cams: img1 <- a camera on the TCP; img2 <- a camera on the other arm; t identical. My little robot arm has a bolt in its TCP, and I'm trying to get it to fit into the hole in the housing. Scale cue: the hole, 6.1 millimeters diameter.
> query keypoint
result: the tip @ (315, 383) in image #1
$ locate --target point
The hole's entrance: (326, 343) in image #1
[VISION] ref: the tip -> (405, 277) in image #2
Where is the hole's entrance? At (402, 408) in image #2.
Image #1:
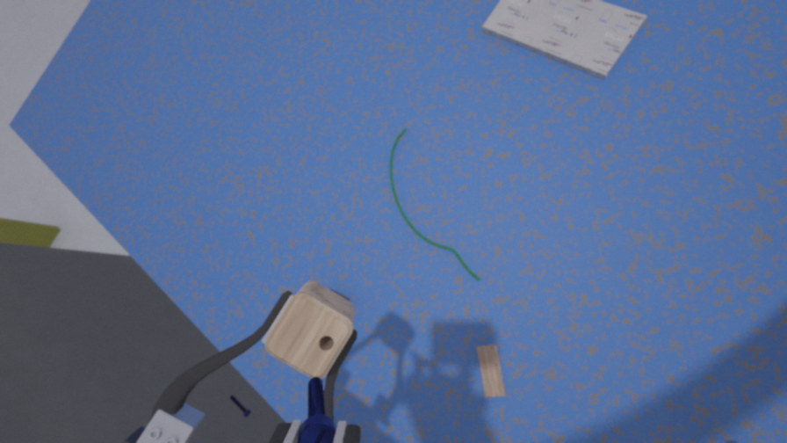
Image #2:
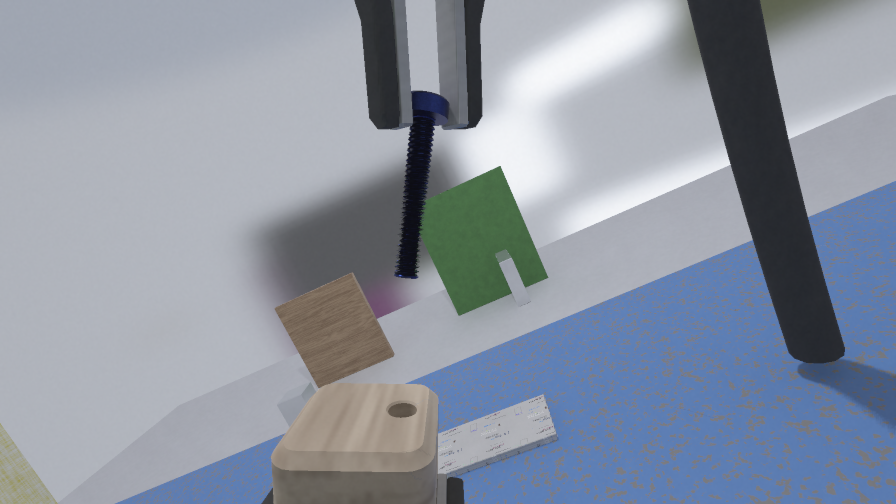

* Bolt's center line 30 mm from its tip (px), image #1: (317, 432)
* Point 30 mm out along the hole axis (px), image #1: (317, 375)
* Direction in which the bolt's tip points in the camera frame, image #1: [-0.23, 0.04, 0.97]
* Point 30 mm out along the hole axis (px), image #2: (401, 268)
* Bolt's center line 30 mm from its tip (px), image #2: (422, 121)
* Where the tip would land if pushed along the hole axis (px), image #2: (406, 417)
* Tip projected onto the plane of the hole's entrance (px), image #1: (324, 351)

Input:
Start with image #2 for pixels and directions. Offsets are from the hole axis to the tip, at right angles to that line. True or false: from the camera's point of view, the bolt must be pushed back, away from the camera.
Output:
True

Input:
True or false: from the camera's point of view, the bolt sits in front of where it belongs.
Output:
True

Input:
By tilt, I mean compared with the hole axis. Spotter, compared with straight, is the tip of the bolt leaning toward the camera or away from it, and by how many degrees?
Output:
Toward the camera, 6°

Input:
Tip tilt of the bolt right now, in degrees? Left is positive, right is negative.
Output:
+6°

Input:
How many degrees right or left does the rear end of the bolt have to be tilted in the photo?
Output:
6° left.

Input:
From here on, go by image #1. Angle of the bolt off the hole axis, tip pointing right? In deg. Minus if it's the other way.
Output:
-7

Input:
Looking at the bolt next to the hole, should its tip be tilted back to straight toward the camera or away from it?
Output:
Its tip should be tilted back toward the camera.
